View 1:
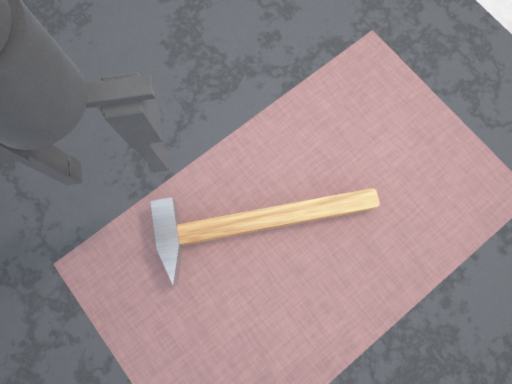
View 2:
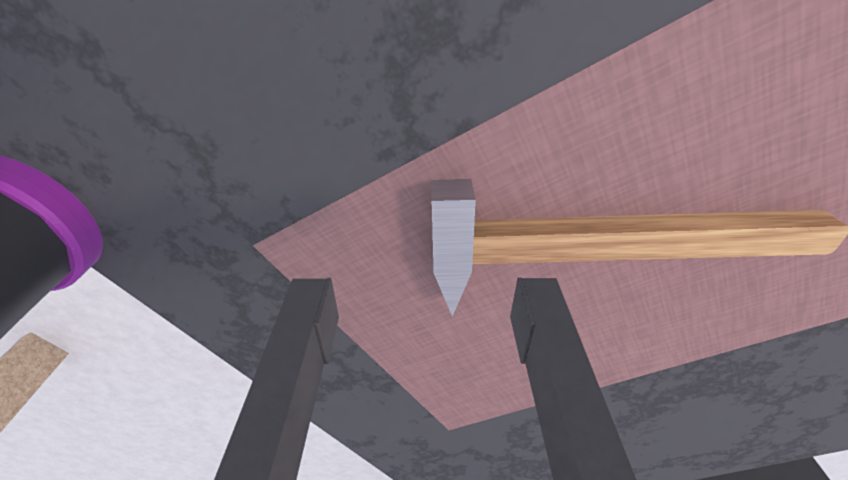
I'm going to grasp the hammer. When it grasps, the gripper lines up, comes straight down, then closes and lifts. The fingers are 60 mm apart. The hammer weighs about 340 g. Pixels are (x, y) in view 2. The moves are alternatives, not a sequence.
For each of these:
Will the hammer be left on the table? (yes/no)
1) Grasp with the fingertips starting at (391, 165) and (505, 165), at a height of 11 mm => yes
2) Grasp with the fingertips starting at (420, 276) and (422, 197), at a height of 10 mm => yes
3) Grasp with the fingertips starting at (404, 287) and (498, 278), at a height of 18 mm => no
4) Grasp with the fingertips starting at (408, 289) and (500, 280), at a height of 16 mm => no
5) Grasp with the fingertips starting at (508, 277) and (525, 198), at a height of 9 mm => no
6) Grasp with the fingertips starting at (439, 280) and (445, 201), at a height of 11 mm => yes
